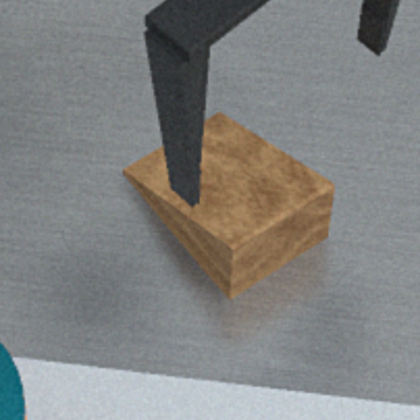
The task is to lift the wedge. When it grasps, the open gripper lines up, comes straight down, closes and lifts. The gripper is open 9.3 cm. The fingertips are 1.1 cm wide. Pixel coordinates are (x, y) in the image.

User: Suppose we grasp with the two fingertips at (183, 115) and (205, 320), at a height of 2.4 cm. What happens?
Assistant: It slips out of the fingers as they lift.
